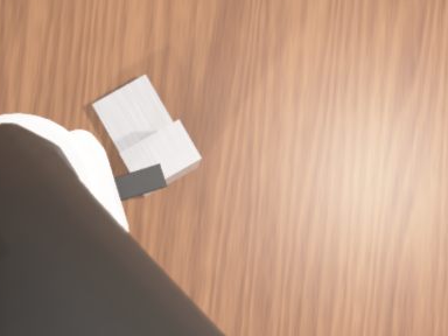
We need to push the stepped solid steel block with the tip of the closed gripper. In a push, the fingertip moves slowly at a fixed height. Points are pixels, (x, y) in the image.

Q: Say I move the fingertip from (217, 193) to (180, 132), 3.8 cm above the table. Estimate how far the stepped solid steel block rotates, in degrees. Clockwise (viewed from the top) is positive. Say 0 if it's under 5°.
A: -26
